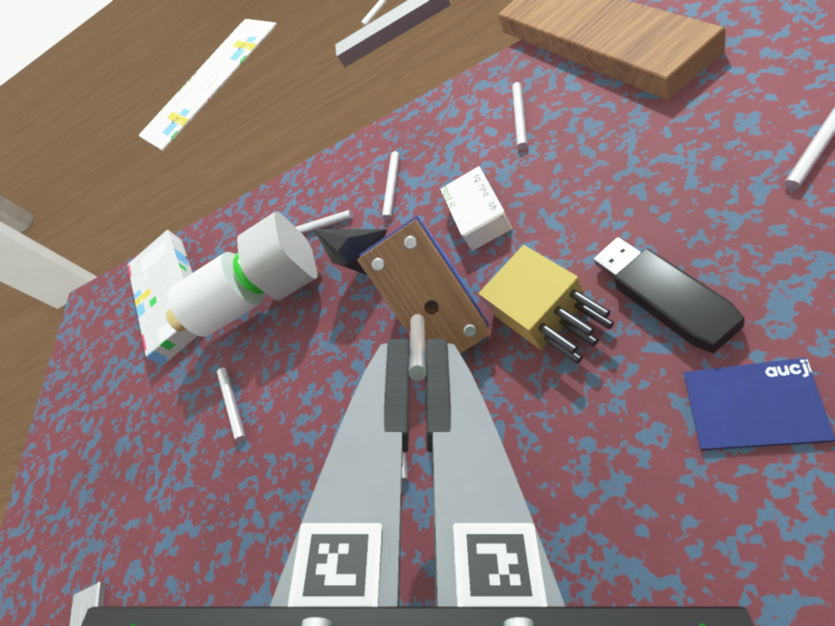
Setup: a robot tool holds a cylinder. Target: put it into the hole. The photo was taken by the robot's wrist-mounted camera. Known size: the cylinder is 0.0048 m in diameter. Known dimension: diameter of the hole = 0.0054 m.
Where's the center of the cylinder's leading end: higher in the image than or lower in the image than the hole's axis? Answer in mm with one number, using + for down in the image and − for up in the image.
3.3
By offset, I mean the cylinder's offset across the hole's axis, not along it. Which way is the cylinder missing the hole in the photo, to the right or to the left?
It's missing it to the left.
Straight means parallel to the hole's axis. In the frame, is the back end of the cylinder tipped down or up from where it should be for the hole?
down
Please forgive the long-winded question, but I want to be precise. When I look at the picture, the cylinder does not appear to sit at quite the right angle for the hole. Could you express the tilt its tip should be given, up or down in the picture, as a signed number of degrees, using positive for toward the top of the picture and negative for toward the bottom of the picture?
-7°
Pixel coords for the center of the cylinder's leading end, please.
(417, 320)
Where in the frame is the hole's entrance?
(431, 307)
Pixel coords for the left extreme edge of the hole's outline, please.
(424, 307)
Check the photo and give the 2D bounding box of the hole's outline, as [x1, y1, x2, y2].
[424, 300, 438, 314]
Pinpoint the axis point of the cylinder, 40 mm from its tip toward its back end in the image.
(417, 369)
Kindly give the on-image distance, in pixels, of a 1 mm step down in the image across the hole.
2.7
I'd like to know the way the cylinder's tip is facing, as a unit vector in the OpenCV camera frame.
[0.00, -0.33, 0.95]
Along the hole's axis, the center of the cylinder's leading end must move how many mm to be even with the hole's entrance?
Can't tell exactly from nearly end-on: roughly 0 to 9 mm. A look from the side would settle it.
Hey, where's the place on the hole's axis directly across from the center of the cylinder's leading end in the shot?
(431, 311)
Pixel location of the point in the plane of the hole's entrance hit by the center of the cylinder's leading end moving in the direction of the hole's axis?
(418, 316)
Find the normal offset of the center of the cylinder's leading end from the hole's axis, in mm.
5.9 mm
